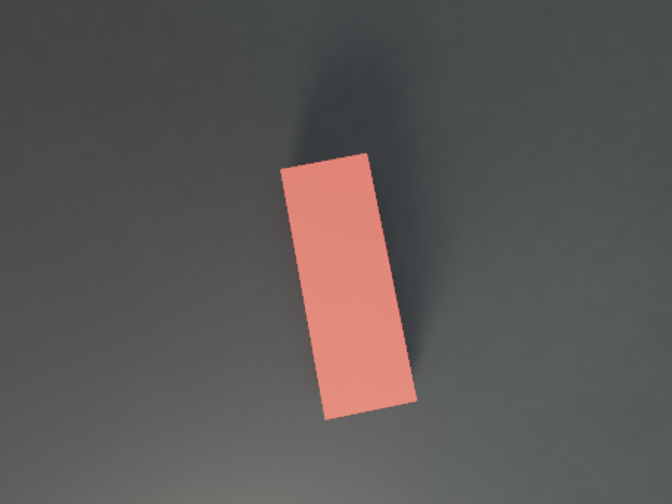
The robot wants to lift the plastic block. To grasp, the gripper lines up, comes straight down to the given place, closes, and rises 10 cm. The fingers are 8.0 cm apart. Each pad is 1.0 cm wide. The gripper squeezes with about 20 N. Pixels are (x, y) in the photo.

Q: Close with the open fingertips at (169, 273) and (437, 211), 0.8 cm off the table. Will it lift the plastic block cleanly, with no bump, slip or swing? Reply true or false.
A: true
